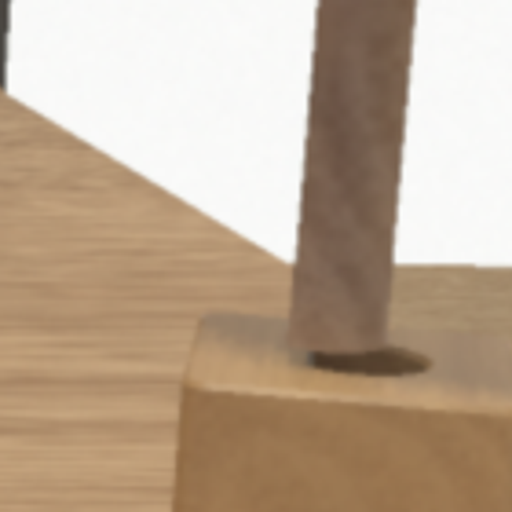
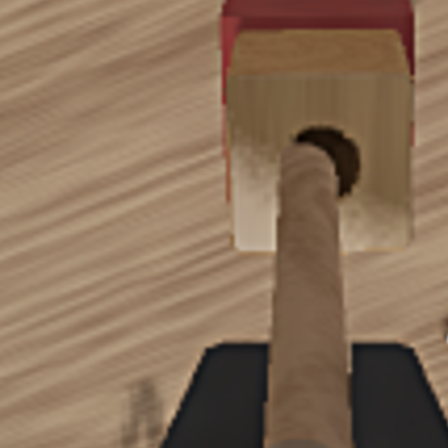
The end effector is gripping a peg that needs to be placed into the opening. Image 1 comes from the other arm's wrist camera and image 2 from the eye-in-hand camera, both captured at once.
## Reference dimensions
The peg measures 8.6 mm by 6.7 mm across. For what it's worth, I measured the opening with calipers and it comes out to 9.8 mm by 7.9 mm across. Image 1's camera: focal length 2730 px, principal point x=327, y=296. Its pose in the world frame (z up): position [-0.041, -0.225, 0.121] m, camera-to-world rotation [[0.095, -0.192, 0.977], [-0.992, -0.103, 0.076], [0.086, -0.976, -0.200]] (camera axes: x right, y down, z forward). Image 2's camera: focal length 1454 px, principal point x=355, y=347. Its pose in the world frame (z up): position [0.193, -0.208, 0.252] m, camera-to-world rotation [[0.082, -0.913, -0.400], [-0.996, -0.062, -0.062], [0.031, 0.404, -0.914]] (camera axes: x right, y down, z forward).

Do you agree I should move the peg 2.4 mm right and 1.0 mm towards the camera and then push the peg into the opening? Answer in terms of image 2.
Yes. It's already straight, so go ahead.
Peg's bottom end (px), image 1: x=324, y=338
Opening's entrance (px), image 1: x=357, y=357
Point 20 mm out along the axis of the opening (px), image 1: x=383, y=68
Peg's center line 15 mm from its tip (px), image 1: x=343, y=120
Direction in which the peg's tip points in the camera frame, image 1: [-0.09, 0.98, 0.20]
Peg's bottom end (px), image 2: x=301, y=177
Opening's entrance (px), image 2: x=320, y=166
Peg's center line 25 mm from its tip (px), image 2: x=300, y=247
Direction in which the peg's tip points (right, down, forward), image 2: [-0.03, -0.40, 0.91]
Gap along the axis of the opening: 1.4 mm
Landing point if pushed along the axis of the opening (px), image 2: x=301, y=174
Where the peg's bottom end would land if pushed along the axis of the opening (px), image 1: x=322, y=357
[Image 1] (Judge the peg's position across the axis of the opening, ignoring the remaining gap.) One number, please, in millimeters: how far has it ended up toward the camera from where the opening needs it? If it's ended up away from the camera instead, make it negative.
+1.0 mm
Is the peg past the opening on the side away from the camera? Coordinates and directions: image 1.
No
